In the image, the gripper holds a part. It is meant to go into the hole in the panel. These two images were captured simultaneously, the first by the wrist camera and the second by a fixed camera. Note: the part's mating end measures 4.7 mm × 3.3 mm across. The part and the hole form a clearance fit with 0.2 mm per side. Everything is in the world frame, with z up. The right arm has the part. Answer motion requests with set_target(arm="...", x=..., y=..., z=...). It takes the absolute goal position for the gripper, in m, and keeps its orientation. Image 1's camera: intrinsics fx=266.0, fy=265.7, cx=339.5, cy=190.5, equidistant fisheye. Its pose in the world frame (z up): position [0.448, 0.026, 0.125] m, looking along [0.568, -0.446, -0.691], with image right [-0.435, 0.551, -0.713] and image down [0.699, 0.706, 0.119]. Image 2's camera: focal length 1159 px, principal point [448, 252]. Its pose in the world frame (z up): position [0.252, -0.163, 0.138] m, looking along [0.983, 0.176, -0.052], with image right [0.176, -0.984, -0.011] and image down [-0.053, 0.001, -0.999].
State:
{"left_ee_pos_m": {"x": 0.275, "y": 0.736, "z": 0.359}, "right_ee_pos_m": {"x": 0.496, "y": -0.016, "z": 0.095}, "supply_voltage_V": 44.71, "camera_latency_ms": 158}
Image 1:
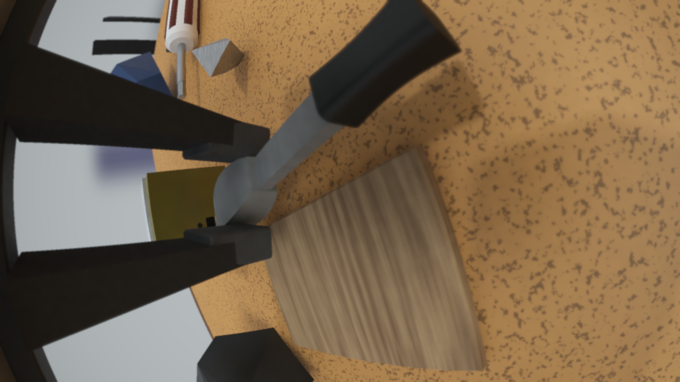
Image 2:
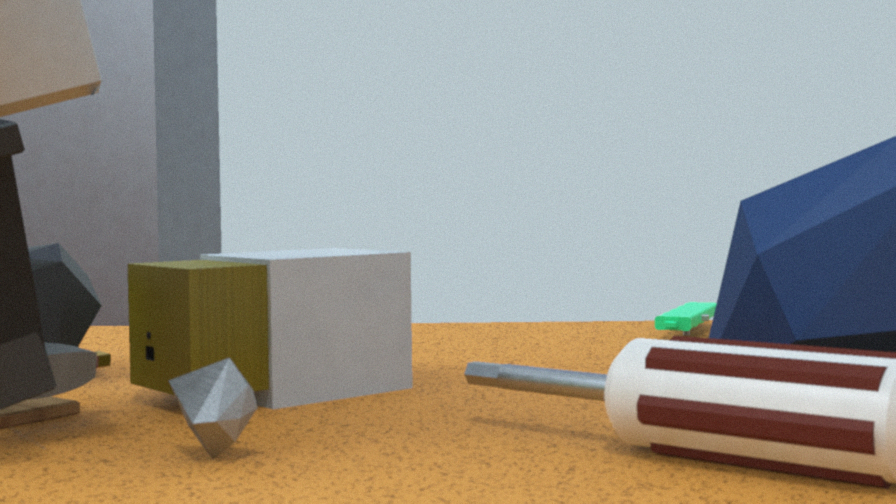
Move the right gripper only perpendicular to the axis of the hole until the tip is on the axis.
set_target(arm="right", x=0.497, y=-0.015, z=0.095)

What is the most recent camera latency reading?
158 ms
